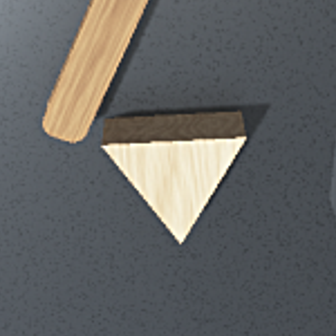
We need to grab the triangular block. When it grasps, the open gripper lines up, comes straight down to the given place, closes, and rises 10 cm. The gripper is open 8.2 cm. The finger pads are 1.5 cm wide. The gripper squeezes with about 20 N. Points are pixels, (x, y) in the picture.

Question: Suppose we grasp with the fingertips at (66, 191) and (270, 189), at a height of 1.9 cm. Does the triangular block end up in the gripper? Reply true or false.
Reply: false
